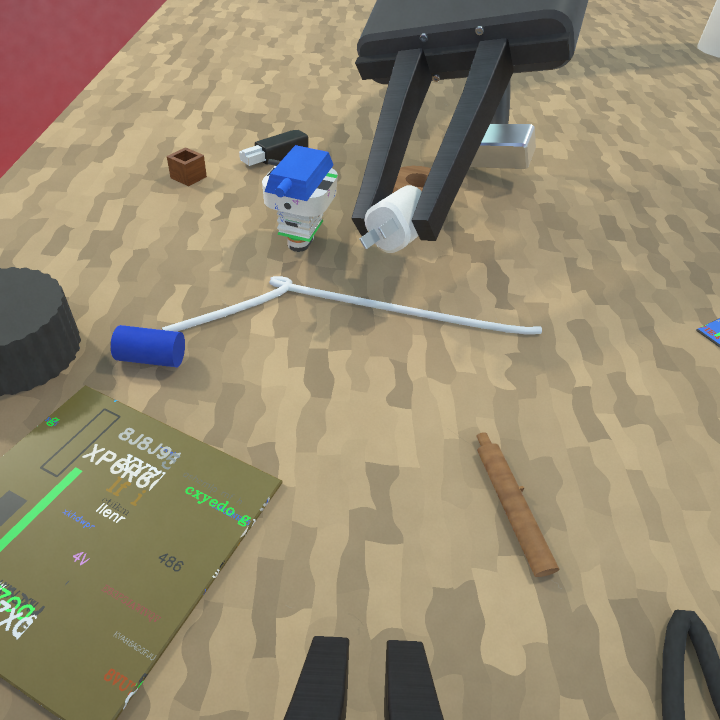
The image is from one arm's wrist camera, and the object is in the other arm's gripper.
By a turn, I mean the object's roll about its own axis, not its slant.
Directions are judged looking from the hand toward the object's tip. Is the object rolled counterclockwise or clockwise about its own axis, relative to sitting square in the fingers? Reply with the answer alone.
Clockwise
